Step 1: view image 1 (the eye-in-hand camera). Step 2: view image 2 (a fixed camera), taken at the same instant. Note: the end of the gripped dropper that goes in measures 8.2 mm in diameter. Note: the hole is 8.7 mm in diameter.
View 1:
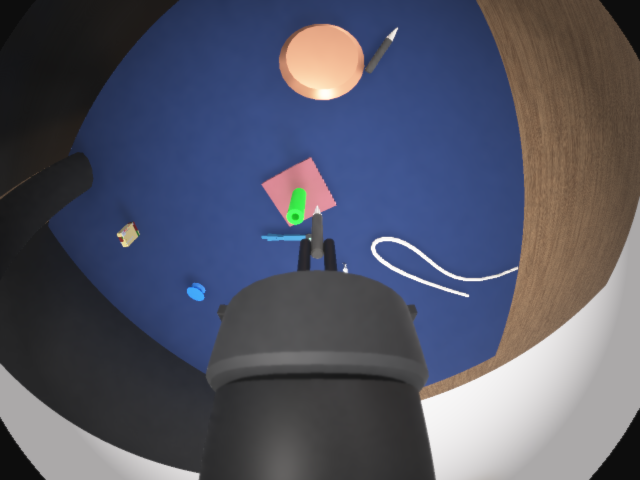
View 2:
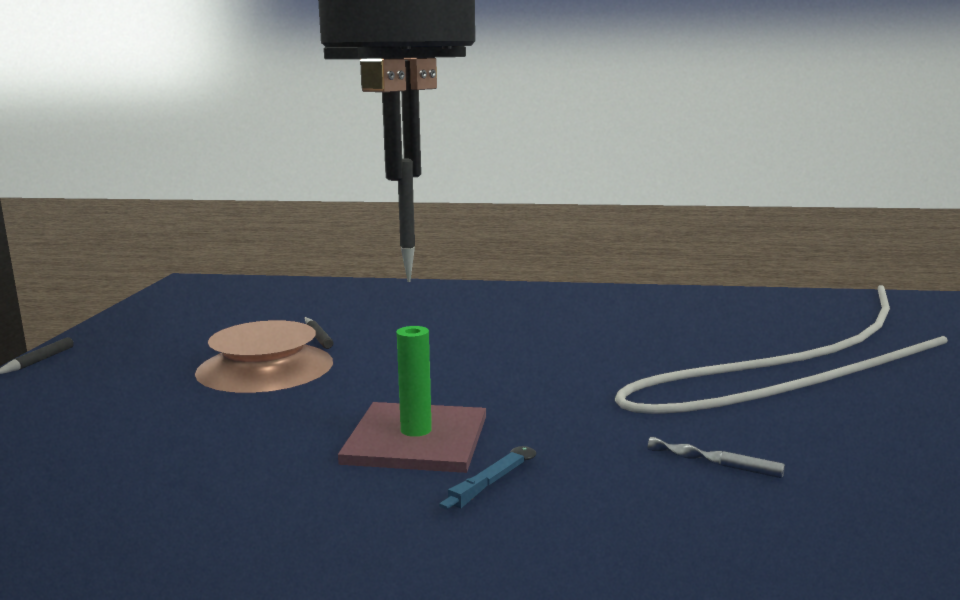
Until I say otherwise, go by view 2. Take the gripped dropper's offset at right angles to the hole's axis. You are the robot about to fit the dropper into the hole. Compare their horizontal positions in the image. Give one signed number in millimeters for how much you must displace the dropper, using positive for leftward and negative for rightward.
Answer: -1 mm
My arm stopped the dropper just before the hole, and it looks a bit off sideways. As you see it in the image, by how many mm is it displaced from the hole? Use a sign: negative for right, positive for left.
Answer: +1 mm
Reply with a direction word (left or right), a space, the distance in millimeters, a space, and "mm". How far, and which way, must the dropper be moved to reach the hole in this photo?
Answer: right 1 mm
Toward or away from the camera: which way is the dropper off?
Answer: Away from the camera
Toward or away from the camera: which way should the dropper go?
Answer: Toward the camera
